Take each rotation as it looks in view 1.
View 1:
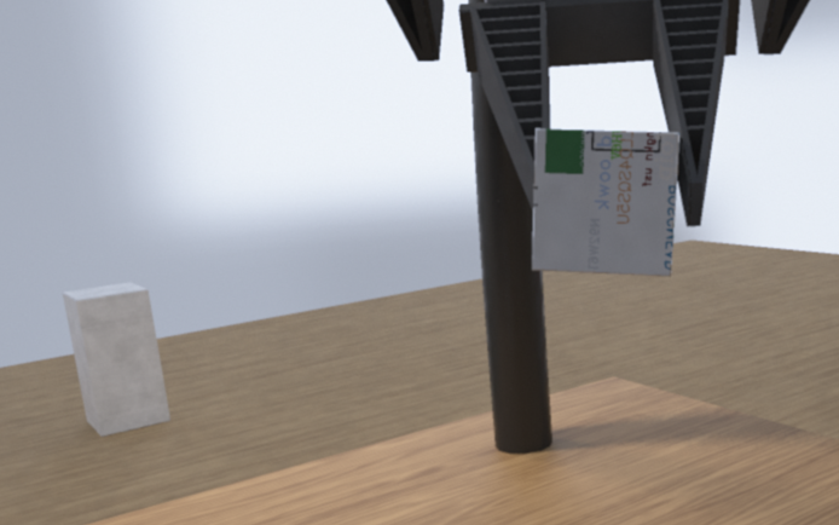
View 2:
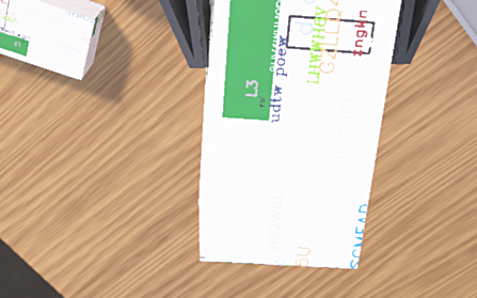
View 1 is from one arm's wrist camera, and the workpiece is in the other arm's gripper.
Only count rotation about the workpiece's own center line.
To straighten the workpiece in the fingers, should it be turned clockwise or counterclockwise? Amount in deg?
5° counterclockwise
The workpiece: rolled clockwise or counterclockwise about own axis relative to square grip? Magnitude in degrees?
5° clockwise
